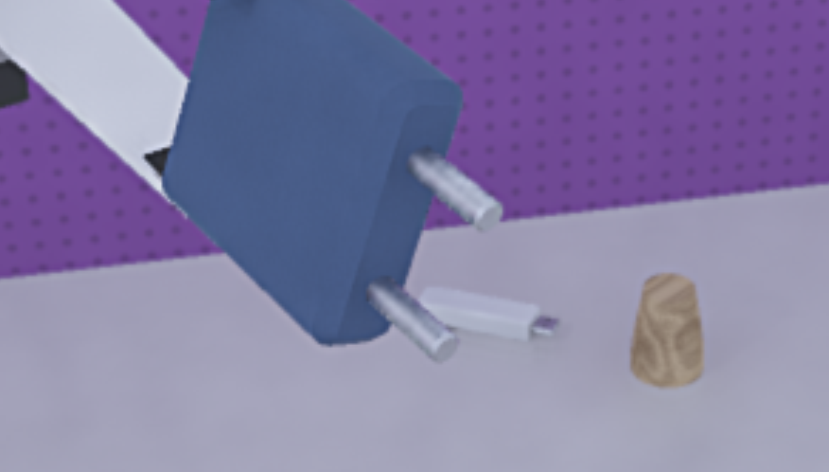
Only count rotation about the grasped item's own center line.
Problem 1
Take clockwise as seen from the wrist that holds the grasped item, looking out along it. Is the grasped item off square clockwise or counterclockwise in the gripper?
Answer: counterclockwise
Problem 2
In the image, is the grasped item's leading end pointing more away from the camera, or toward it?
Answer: toward
